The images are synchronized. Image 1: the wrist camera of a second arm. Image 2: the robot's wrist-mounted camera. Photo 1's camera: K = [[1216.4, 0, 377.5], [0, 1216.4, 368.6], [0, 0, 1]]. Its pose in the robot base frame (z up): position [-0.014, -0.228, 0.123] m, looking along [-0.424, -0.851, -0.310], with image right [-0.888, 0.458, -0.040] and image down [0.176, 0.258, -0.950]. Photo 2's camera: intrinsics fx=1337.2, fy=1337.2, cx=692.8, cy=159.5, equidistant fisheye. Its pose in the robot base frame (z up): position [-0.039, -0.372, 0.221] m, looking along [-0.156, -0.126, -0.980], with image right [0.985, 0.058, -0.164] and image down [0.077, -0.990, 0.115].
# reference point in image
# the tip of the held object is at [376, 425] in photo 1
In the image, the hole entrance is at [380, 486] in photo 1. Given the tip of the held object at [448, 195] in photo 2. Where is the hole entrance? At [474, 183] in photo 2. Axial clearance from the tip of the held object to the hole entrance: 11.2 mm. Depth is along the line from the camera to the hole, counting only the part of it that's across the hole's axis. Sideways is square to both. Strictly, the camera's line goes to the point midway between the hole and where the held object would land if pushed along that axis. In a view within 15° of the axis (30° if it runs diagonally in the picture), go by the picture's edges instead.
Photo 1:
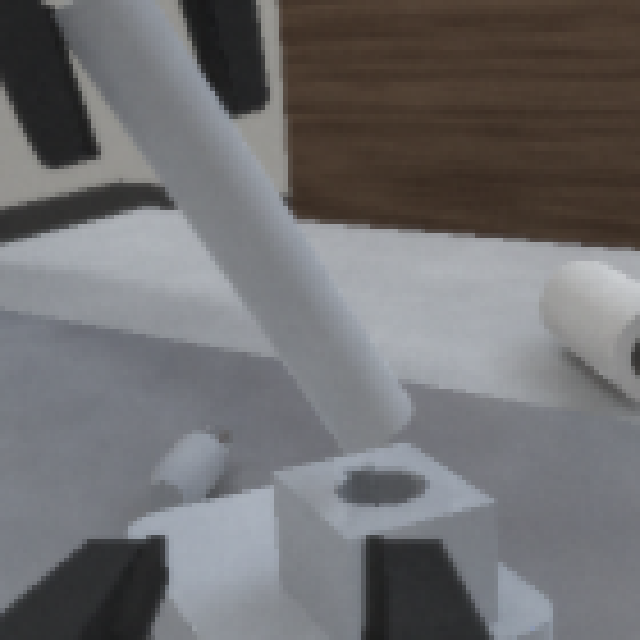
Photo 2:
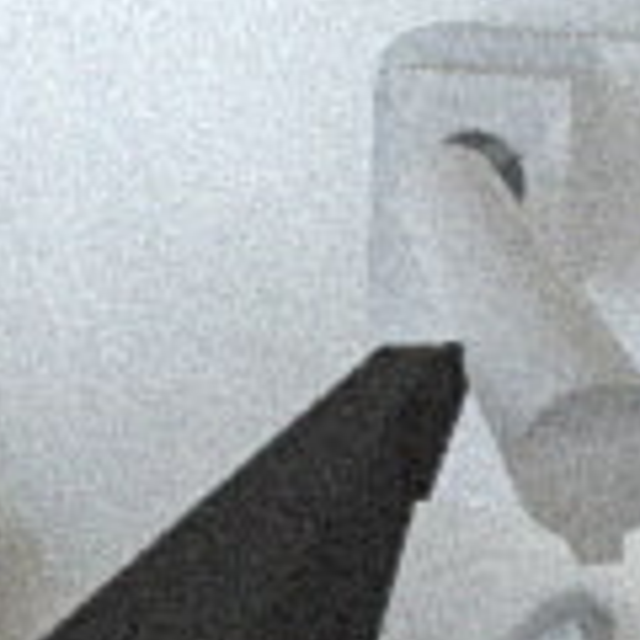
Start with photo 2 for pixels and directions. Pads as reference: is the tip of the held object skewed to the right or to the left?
Left

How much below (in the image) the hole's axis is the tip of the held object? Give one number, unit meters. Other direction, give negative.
0.000

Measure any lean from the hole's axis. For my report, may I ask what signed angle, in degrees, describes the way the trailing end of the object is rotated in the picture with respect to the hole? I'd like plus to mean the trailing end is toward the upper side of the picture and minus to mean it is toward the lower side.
-17°

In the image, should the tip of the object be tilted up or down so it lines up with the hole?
down

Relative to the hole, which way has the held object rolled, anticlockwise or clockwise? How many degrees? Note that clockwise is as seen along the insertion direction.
Anticlockwise, 3°

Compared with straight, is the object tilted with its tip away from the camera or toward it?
It's tilted with its tip away from the camera.

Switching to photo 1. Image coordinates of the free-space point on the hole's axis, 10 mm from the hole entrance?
[377, 432]

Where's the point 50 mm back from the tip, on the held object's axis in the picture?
[215, 180]

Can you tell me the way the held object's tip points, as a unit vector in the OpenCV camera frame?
[0.50, 0.78, 0.39]

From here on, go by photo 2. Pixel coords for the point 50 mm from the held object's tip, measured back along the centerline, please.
[519, 322]

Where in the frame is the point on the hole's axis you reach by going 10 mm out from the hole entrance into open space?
[451, 193]

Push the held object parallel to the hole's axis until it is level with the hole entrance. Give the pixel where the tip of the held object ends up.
[475, 184]

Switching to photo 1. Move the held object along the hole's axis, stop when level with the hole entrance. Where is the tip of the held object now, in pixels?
[379, 486]
